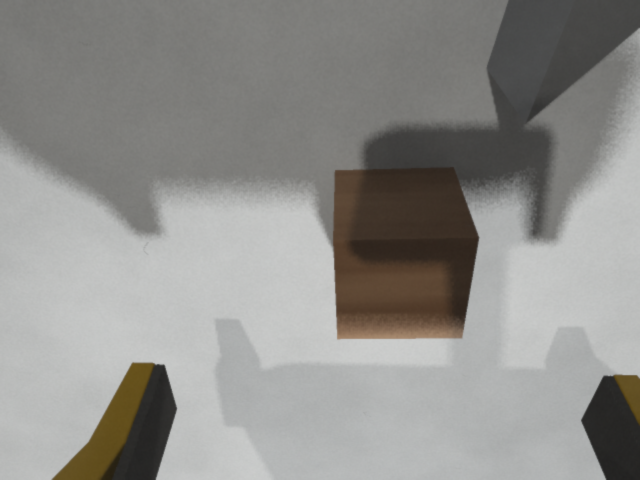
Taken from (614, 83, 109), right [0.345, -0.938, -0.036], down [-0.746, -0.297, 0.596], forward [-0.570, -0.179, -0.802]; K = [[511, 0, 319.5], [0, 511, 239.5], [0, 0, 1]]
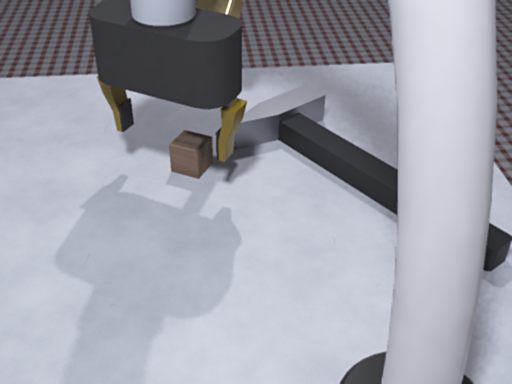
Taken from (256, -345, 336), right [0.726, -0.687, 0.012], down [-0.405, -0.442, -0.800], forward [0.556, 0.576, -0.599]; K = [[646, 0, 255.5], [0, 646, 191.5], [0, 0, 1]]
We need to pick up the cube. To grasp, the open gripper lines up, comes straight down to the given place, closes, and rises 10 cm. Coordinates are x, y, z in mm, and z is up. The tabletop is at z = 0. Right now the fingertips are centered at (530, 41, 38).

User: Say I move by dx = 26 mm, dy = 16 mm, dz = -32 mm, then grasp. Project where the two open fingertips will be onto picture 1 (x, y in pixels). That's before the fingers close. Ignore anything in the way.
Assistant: (160, 194) and (551, 200)

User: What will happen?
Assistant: It's held firmly, and lifts cleanly.
